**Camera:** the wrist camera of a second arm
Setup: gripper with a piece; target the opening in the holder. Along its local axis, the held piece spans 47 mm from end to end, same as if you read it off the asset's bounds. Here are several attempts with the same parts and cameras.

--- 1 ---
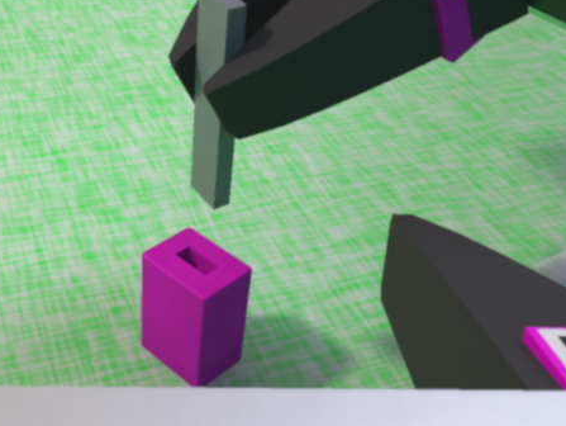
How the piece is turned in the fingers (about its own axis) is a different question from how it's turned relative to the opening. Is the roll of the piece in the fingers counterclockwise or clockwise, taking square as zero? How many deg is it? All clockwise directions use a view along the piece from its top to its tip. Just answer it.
0 degrees
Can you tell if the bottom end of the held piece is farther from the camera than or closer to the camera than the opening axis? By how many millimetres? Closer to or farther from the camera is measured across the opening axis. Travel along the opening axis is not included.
2.3 mm farther
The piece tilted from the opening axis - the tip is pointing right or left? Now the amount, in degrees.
1 degree right
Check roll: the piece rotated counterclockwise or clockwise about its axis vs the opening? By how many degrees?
13 degrees clockwise
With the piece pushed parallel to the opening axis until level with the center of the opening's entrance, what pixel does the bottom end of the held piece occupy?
(205, 254)

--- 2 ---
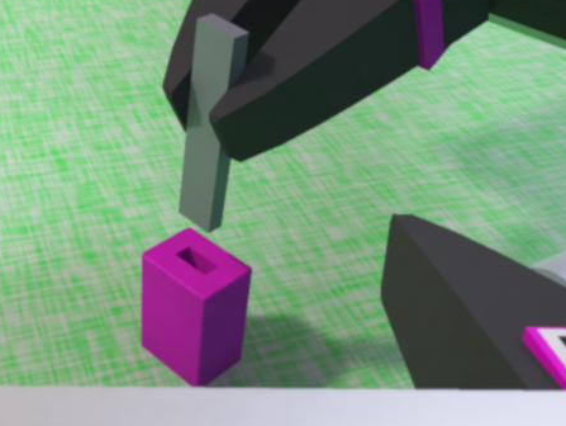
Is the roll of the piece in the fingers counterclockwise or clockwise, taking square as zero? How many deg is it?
0 degrees
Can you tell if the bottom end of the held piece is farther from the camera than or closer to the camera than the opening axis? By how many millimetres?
0.1 mm farther
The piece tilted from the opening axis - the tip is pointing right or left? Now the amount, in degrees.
2 degrees left
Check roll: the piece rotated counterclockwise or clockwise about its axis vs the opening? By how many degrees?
0 degrees
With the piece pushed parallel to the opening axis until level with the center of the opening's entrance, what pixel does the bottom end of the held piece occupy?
(196, 260)

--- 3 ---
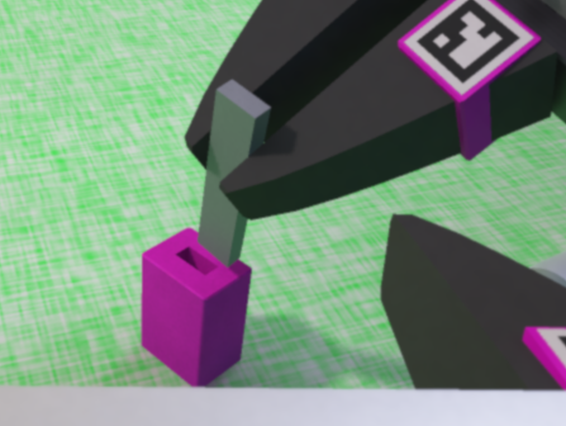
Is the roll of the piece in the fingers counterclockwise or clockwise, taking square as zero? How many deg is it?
13 degrees counterclockwise
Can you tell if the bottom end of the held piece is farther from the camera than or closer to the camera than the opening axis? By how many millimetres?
2.9 mm closer
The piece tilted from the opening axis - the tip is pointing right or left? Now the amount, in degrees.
2 degrees left
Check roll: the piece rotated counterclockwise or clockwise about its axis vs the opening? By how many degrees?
1 degree counterclockwise
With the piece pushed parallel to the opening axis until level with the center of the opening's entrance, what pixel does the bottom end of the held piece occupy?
(216, 270)
